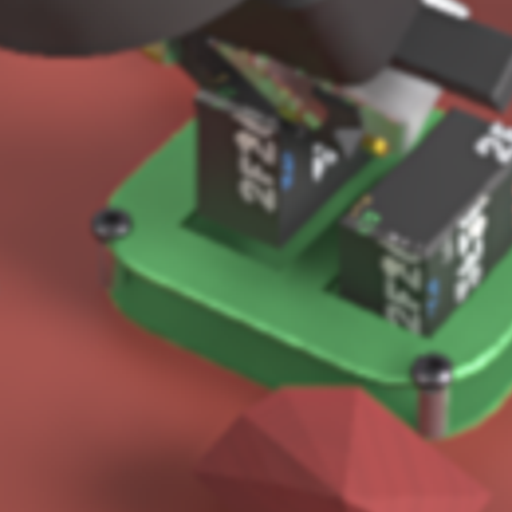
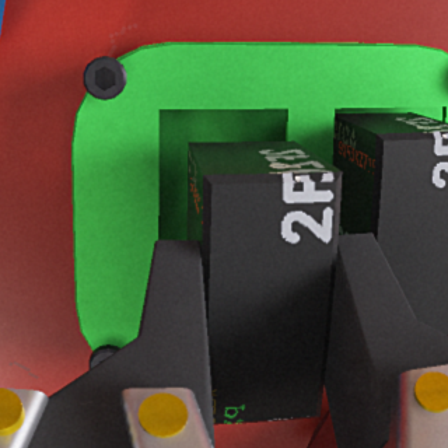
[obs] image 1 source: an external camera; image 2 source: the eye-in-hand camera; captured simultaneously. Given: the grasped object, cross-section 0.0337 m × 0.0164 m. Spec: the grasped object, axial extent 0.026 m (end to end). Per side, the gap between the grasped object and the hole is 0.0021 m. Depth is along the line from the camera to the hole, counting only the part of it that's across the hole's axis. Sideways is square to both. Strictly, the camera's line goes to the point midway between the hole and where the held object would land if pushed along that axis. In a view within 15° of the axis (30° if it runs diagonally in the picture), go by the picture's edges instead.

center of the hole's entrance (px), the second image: (222,224)

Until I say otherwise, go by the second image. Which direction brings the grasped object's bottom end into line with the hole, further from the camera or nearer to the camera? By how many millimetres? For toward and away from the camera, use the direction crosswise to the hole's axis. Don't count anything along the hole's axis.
3.1 mm nearer

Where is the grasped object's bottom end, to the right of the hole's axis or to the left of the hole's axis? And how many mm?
1.0 mm right
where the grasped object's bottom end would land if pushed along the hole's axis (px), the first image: (297,196)
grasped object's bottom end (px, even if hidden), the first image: (297,179)
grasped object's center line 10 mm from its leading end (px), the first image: (297,131)
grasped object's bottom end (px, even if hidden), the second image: (238,245)
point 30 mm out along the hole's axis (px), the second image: (253,298)

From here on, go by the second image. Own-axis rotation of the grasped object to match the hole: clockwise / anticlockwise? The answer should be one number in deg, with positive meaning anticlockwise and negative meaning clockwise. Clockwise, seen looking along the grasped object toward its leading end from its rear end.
0.0
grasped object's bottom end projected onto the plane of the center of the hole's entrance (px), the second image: (234,238)
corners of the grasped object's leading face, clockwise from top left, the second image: (193,147), (287,145), (277,333), (189,337)
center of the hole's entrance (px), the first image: (294,183)
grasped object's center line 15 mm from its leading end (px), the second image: (254,280)

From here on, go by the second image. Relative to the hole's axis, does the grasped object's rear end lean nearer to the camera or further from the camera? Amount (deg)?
0.5 degrees nearer

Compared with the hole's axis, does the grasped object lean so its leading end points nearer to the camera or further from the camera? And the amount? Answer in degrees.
0.5 degrees further
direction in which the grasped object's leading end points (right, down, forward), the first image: [-0.03, 0.88, 0.47]
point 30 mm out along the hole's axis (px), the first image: (293,39)

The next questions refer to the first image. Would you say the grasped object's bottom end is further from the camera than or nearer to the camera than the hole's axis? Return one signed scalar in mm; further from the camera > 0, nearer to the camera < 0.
-3.2

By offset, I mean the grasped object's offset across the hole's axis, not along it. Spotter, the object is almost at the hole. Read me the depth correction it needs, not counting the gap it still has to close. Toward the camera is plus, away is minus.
-3.2 mm
